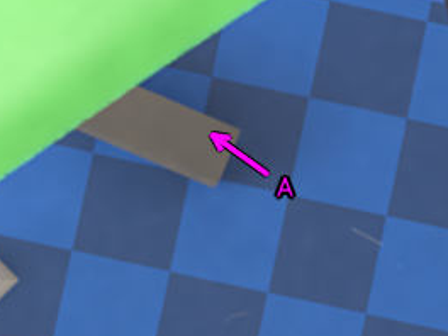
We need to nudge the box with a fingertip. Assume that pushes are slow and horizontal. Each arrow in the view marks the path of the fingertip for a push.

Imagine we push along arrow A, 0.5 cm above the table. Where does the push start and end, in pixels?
From (266, 173) to (213, 135)

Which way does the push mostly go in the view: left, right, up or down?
left

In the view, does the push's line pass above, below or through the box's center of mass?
Above it

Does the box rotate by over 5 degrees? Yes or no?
Yes
